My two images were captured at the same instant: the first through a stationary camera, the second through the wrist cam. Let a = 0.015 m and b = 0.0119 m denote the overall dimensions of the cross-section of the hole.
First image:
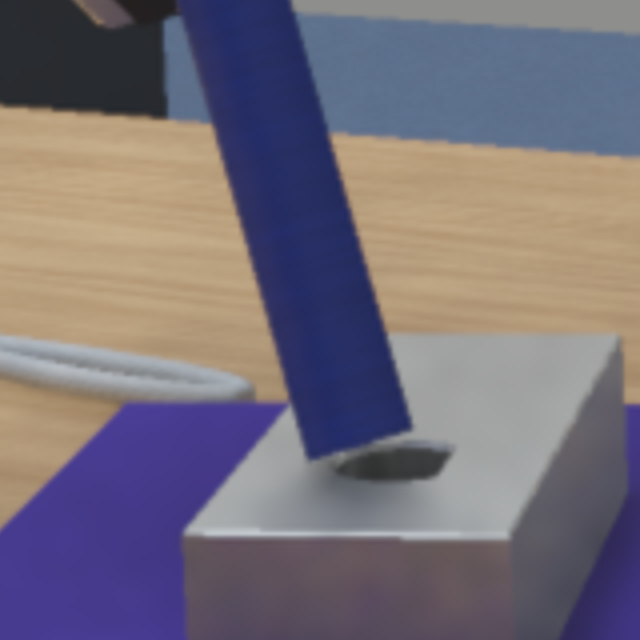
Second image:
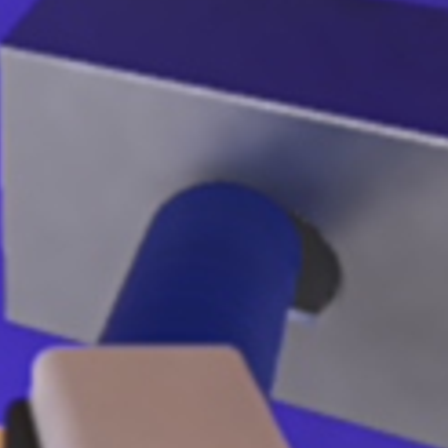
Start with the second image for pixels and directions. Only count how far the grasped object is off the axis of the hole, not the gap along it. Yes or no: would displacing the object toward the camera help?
No

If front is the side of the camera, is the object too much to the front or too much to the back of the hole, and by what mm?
Too much to the front, 2.3 mm.

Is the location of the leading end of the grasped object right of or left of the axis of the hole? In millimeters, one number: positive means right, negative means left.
-3.7

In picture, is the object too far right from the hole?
No

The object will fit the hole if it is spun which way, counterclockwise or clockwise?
clockwise

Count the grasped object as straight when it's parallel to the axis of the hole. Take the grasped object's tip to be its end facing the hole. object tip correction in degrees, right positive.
5

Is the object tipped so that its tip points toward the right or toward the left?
Its tip points toward the left.

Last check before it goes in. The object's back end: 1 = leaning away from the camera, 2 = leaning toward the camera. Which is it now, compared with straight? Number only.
2

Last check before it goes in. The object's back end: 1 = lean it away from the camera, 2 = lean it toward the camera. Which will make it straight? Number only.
1
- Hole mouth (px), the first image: x=403, y=460
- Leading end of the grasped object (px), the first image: x=368, y=443
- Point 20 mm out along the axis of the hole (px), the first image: x=395, y=284
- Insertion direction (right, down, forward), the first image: [0.04, 0.99, 0.09]
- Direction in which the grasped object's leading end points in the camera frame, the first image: [0.28, 0.95, -0.14]
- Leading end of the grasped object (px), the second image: x=219, y=252
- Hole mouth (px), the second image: x=256, y=268
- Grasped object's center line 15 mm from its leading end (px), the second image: x=197, y=321
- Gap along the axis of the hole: 2.8 mm
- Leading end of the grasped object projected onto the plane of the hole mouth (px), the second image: x=230, y=234
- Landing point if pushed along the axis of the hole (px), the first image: x=369, y=467

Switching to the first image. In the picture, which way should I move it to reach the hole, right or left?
right

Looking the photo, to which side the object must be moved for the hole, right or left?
Right

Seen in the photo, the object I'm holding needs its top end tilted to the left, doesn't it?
No

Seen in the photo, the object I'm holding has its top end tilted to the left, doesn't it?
Yes
